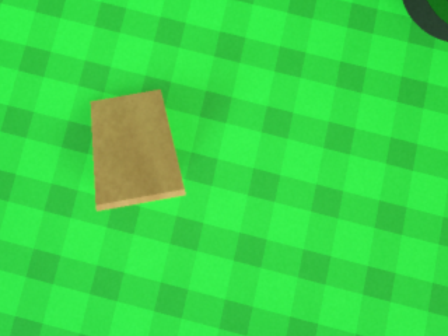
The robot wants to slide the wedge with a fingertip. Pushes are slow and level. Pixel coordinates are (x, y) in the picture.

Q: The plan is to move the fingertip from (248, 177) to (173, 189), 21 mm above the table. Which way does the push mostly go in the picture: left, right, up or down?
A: left

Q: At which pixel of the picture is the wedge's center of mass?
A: (135, 156)

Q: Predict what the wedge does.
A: It slides, and turns clockwise by about 20° (seen from above).
